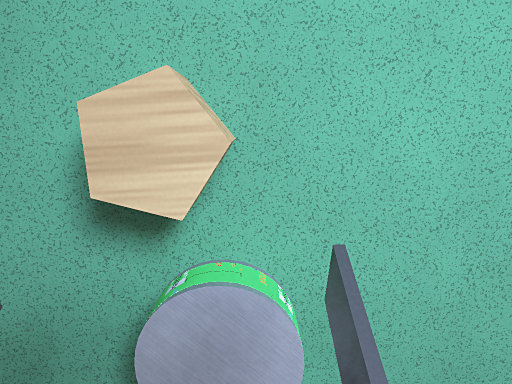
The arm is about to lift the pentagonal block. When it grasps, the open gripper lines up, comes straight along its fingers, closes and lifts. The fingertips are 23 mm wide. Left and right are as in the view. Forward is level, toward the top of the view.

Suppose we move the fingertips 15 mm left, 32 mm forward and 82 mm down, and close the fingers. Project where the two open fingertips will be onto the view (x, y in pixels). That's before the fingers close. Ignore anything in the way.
(68, 148) and (266, 144)

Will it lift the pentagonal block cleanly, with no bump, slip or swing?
Yes.

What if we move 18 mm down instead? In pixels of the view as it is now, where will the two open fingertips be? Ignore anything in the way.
(25, 256) and (315, 250)

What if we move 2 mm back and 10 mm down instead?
(10, 274) and (321, 267)

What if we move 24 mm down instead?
(36, 250) and (313, 245)
